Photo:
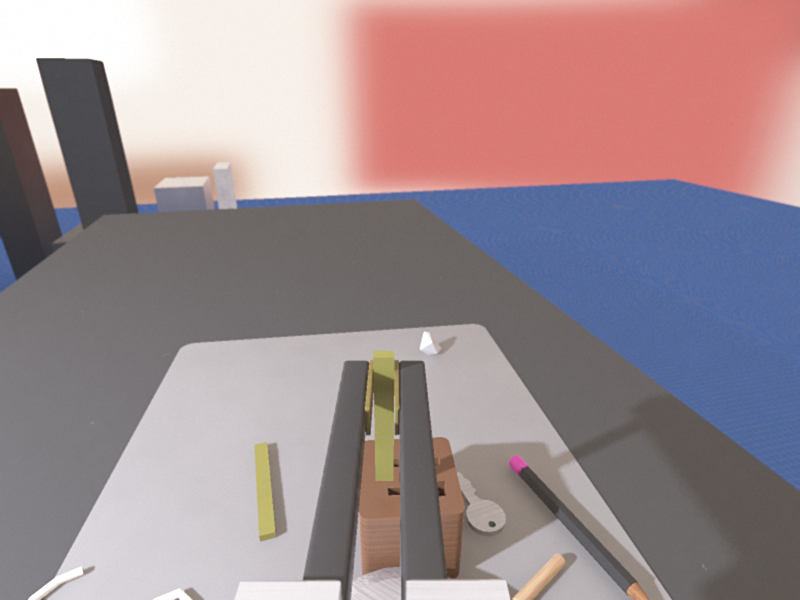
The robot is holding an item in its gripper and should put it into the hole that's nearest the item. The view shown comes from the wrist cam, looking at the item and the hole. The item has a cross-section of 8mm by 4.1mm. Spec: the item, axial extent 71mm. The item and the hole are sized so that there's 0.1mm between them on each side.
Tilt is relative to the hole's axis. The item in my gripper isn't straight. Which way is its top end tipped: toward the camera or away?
Toward the camera.
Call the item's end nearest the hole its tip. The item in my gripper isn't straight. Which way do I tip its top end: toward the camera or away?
Away from the camera.
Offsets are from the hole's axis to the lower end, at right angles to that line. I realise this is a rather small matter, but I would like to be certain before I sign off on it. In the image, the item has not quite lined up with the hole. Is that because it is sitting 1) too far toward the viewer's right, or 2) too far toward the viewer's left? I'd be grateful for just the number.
2
